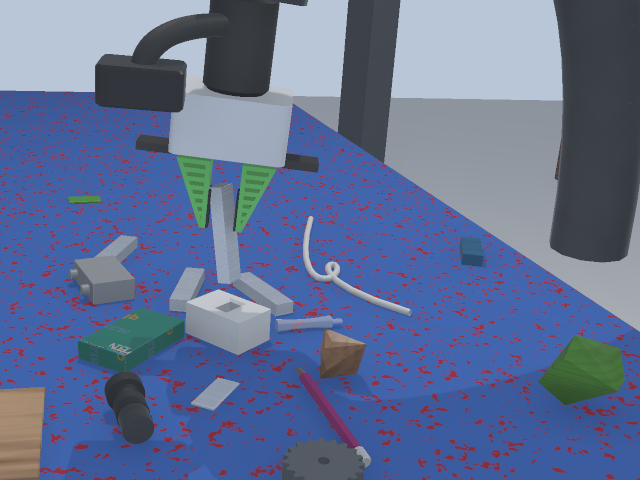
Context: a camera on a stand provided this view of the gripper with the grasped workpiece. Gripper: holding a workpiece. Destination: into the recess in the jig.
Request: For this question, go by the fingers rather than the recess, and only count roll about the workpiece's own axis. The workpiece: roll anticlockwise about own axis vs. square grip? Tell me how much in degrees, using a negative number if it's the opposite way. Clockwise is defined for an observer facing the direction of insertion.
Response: -27
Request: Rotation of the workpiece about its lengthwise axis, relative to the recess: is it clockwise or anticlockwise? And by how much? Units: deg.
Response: 12° anticlockwise
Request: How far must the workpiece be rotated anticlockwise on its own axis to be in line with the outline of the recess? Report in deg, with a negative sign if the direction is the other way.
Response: -12
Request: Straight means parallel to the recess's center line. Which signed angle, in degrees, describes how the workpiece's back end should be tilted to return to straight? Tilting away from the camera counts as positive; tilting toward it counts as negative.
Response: -5°
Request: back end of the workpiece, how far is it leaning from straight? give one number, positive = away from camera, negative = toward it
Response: +5°
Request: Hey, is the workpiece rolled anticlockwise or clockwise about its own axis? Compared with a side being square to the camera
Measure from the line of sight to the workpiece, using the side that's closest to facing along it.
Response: clockwise
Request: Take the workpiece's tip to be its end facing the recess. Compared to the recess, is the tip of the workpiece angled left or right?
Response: Right.
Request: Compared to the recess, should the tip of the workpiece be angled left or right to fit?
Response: Left.
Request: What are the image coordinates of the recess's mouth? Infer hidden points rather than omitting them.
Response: (228, 305)
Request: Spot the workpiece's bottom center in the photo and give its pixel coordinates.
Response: (229, 280)
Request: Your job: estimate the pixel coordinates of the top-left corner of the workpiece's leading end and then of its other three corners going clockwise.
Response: (217, 283), (229, 276), (241, 277), (230, 284)
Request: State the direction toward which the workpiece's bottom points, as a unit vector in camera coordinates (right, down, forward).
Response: [0.07, 0.96, 0.26]
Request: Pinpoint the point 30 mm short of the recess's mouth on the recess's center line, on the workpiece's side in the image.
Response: (229, 265)
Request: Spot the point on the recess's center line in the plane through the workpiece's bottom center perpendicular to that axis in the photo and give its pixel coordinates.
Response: (229, 280)
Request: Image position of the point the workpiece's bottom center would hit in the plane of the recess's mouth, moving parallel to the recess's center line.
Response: (228, 305)
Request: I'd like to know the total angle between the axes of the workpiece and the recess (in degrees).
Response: 9
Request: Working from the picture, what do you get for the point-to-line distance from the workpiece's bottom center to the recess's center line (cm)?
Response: 0.05
